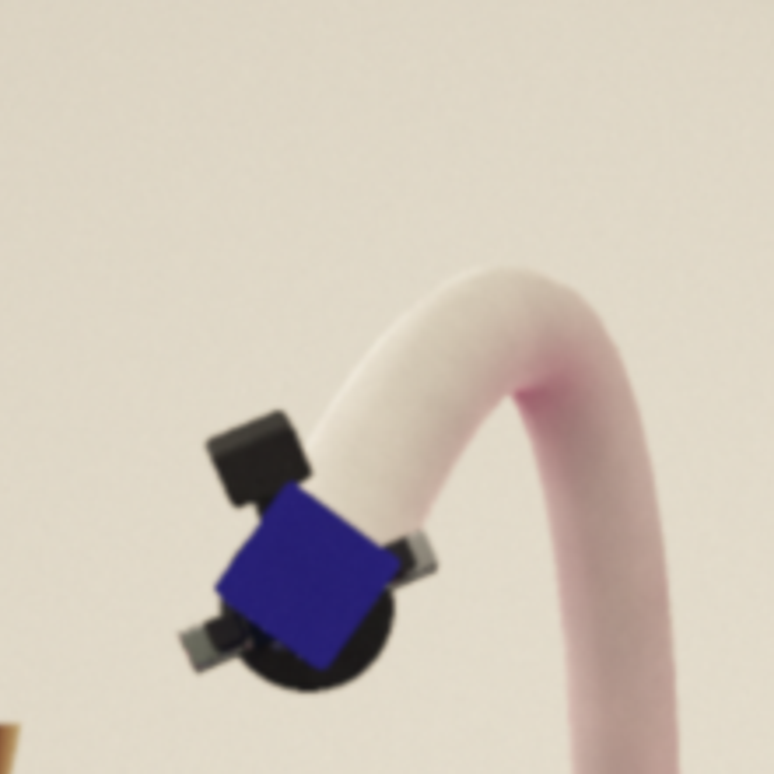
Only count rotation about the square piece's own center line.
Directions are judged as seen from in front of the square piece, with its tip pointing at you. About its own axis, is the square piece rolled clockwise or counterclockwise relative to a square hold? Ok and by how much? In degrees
Counterclockwise, 30 degrees
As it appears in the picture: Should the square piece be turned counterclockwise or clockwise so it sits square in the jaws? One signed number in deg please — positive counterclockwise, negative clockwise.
-30
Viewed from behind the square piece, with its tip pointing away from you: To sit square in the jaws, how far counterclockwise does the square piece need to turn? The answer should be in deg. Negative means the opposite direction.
30
